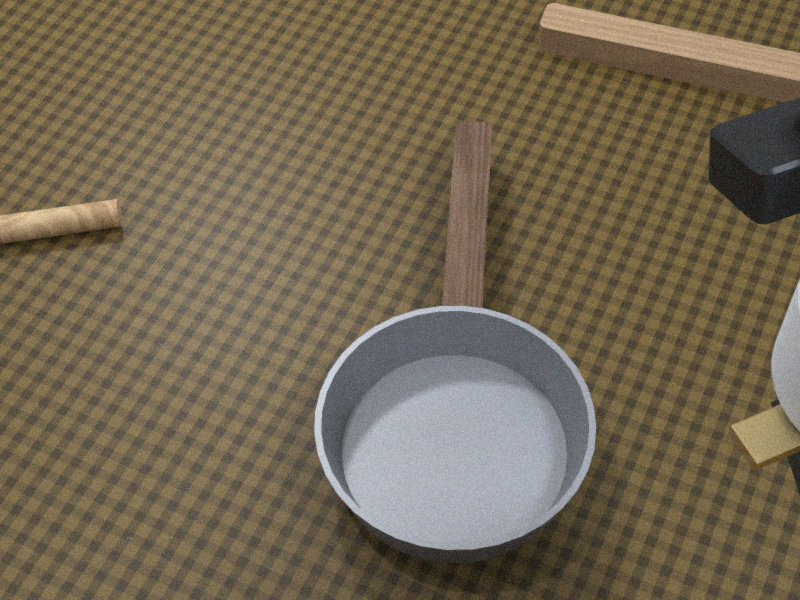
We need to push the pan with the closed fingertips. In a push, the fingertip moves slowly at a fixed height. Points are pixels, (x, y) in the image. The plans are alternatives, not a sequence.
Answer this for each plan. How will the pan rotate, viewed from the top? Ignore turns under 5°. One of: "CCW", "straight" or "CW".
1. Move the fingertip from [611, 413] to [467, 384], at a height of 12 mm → CCW
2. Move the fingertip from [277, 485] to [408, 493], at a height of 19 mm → CCW
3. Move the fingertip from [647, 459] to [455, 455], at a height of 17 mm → CW
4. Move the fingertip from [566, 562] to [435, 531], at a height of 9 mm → CW
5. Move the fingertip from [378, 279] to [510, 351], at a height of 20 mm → CW
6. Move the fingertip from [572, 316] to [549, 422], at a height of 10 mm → CW
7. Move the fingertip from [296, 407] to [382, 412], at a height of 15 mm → straight
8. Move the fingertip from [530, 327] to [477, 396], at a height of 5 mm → straight
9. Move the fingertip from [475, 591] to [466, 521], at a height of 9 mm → straight
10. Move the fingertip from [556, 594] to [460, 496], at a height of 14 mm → CW
